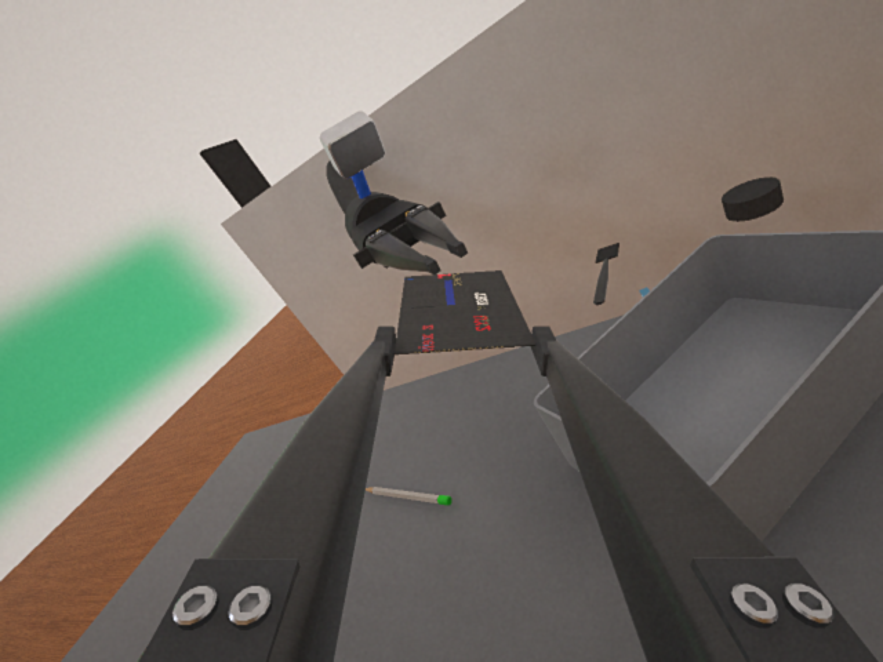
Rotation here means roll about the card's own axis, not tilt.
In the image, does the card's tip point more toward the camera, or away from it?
away
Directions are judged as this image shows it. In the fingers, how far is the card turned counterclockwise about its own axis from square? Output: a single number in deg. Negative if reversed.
3.2
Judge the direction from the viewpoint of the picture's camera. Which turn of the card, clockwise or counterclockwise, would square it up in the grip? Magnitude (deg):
clockwise, 3.2 deg
